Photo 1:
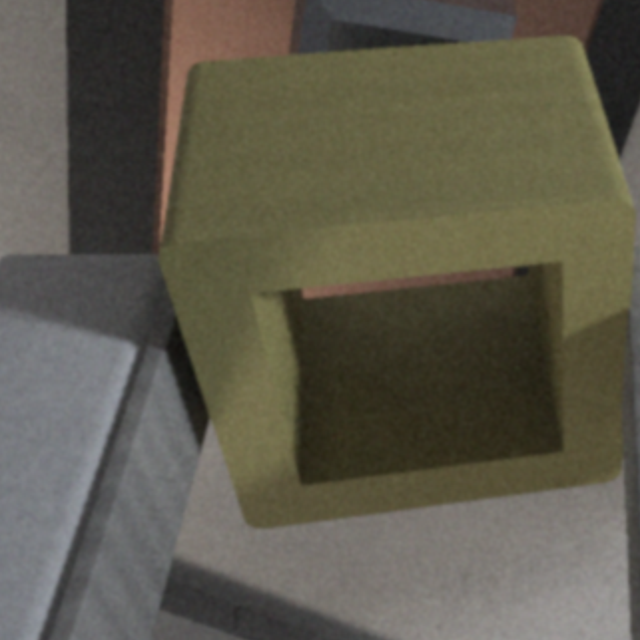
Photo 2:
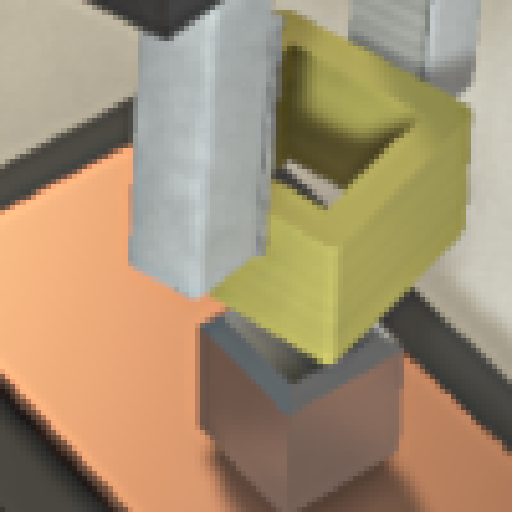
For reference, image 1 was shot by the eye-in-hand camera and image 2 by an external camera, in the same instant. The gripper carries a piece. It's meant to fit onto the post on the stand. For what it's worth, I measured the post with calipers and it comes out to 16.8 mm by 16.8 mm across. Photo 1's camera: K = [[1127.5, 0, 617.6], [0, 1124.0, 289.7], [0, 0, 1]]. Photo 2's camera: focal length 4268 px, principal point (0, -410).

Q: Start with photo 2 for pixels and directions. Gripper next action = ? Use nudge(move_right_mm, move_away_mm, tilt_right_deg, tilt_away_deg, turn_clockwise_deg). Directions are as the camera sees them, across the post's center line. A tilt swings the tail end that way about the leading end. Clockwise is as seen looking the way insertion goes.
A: nudge(-0.1, -0.1, 0, 0, 15)

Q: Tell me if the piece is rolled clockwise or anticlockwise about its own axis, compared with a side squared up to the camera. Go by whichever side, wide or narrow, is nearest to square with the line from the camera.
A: Clockwise

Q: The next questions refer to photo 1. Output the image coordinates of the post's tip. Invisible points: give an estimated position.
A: (399, 99)

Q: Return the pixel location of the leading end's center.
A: (407, 199)

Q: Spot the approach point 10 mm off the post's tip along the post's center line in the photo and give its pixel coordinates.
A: (406, 170)

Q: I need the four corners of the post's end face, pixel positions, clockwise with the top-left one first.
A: (331, 19), (491, 45), (459, 169), (311, 150)

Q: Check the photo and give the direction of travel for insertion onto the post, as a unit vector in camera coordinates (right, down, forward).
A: [-0.19, -0.68, 0.71]

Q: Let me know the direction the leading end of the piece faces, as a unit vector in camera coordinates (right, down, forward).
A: [-0.19, -0.68, 0.71]

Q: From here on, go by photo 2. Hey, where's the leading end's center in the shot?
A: (304, 241)

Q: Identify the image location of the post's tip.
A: (301, 325)

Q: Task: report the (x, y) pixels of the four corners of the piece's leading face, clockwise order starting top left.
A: (138, 256), (280, 122), (470, 227), (330, 368)

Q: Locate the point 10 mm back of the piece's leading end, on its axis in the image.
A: (306, 179)

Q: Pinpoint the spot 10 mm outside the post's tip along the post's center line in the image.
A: (303, 264)

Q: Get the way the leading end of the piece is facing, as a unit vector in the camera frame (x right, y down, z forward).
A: [0.02, 0.78, 0.62]

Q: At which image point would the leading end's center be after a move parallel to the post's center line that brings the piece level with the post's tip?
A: (302, 324)

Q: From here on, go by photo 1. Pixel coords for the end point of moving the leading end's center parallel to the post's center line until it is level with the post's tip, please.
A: (398, 99)
